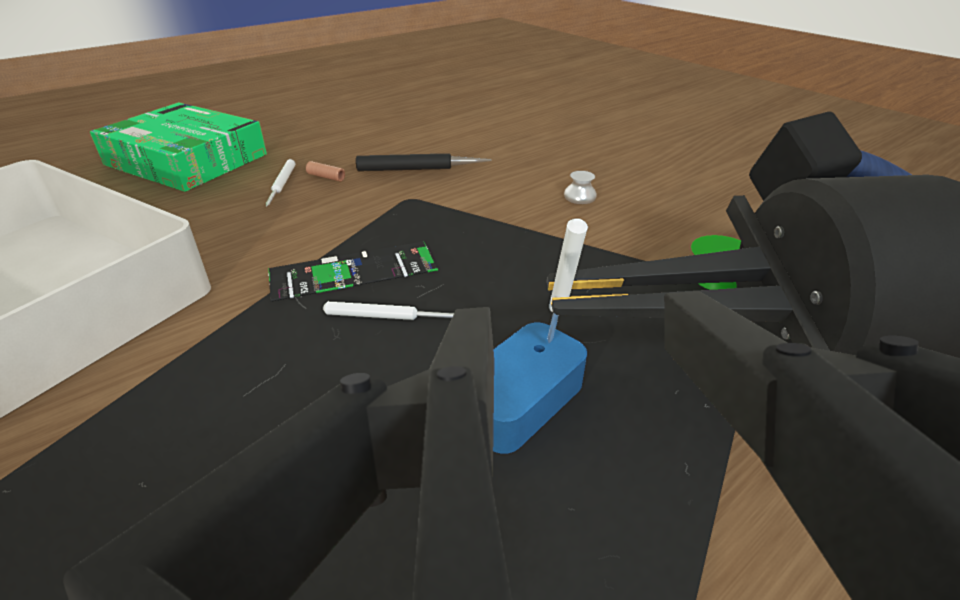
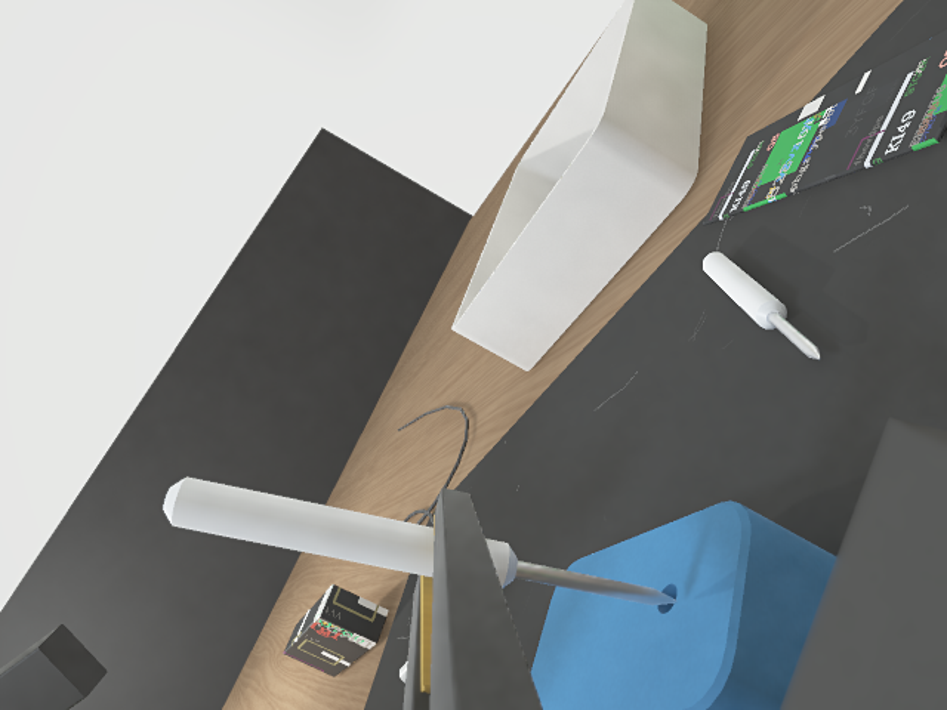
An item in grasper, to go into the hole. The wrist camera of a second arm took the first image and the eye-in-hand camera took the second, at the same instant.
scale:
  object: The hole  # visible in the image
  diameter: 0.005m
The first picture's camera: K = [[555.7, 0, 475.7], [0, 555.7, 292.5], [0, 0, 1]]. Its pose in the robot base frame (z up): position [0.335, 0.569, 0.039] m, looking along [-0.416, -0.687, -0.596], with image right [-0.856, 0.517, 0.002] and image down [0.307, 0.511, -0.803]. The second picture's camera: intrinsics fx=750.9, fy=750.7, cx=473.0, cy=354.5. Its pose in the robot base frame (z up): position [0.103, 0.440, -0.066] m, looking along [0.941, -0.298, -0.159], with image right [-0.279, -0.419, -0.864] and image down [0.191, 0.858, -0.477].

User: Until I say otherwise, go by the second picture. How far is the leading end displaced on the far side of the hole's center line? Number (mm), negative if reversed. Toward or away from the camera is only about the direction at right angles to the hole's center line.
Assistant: -5.0
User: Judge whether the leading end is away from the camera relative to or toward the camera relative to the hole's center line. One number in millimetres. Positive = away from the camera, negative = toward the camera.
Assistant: -5.0
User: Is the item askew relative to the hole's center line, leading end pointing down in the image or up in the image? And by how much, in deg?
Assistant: 15 degrees up
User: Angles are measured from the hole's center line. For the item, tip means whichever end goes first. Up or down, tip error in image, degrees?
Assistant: Up 15°
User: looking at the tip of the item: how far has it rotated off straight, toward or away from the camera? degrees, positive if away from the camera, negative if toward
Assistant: -5°
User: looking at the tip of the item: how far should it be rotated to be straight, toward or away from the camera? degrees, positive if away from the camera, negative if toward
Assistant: +5°
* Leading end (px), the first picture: (548, 343)
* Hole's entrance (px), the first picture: (539, 348)
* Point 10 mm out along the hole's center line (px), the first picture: (540, 331)
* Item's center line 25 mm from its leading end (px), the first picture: (556, 310)
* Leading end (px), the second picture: (676, 601)
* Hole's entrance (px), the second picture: (667, 598)
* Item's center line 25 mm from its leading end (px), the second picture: (519, 569)
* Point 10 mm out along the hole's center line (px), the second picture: (614, 571)
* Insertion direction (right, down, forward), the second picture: [0.86, 0.48, 0.16]
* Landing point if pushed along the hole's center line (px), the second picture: (683, 605)
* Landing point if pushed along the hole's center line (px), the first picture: (548, 345)
